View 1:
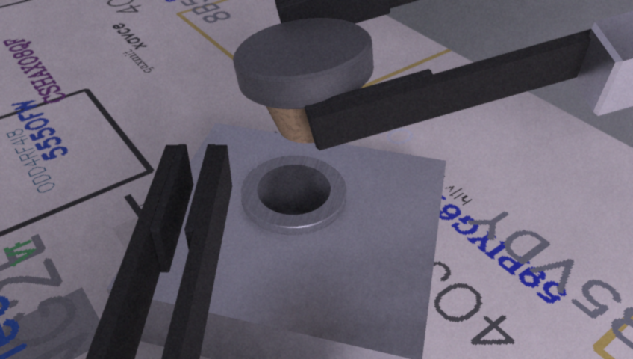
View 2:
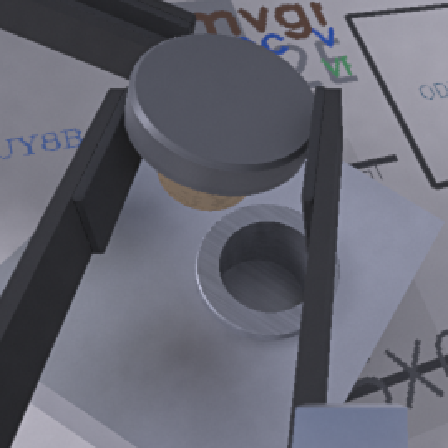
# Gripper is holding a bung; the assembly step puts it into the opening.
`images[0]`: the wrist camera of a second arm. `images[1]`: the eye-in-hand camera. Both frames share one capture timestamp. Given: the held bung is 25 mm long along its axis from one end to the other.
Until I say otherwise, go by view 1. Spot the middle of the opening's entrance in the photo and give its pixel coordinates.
(293, 188)
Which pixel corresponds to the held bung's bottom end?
(313, 123)
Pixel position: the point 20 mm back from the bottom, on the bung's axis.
(303, 60)
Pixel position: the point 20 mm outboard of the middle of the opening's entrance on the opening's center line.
(292, 146)
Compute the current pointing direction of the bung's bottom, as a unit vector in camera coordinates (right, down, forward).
[0.12, 0.79, 0.61]
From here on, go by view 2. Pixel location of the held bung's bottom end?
(205, 173)
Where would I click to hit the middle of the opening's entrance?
(270, 265)
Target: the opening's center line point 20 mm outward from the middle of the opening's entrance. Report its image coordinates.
(281, 228)
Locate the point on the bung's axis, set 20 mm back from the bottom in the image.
(224, 110)
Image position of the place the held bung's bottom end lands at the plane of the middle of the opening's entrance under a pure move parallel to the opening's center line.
(194, 264)
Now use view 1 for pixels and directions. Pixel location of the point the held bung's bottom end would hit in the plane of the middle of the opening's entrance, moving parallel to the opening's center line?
(312, 225)
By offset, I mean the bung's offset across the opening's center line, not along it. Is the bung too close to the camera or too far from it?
Too close
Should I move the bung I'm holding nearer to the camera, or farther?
I should move it farther.
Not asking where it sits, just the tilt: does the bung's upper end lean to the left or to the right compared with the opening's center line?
left
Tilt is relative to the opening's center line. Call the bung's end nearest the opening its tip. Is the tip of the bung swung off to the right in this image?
Yes.
